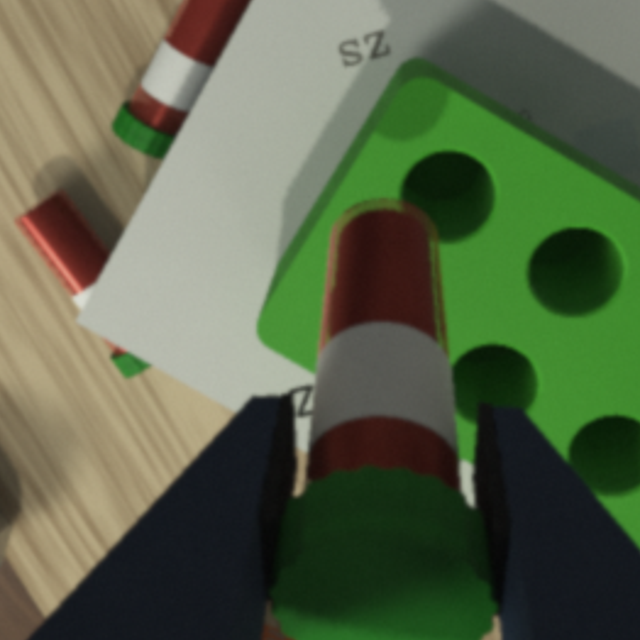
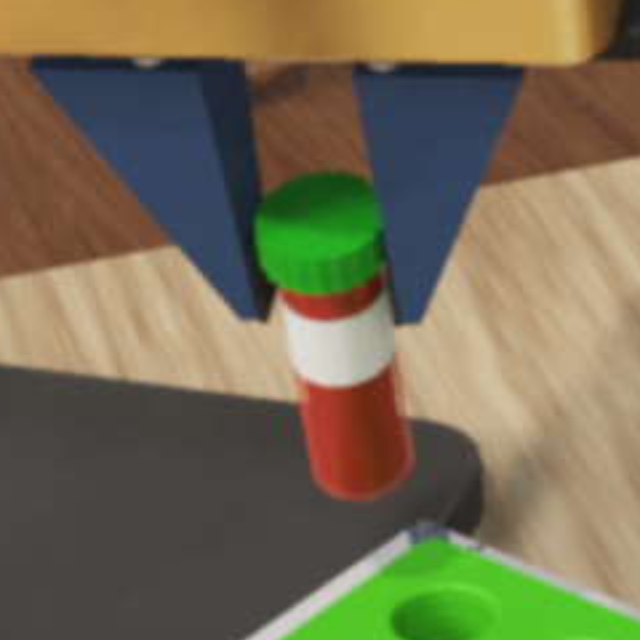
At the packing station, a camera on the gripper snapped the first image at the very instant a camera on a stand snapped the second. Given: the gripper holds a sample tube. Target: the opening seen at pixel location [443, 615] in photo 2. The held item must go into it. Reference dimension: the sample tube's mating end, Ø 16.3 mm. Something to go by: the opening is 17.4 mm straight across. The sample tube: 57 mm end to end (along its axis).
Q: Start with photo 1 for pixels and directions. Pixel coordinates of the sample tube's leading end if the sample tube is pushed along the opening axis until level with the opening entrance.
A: (384, 188)

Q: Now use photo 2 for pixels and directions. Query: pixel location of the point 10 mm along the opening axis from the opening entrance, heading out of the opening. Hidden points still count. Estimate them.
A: (440, 565)

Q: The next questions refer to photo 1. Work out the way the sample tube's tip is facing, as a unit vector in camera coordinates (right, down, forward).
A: [0.08, -0.48, 0.87]

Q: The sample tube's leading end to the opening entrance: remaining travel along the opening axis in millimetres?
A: 27.6 mm

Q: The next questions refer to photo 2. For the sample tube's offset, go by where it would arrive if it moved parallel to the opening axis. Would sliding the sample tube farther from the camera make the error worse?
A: Yes

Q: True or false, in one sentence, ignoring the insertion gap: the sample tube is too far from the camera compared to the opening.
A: True, it is too far from the camera.

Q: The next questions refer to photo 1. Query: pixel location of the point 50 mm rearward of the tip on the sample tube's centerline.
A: (382, 538)

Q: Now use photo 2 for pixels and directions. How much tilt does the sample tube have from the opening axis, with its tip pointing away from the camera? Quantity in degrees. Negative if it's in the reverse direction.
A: 15

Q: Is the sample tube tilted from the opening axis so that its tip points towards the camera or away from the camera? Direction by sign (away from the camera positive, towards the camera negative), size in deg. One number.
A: 15

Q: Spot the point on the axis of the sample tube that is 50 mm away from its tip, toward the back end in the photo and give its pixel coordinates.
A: (326, 248)

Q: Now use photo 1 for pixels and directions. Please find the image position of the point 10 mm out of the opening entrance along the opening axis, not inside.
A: (452, 213)

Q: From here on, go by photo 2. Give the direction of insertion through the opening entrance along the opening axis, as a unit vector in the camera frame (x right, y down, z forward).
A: [0.00, 0.91, 0.43]

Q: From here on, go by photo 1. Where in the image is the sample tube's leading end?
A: (383, 240)

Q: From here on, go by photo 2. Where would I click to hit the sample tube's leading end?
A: (364, 467)

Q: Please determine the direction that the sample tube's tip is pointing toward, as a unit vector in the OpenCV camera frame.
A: [0.01, 0.76, 0.65]

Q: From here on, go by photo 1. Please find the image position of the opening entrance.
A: (448, 196)

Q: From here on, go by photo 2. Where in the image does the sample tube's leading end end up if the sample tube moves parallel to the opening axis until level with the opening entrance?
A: (375, 608)

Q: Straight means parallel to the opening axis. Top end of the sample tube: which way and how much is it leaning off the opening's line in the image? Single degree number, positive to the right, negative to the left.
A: -3°
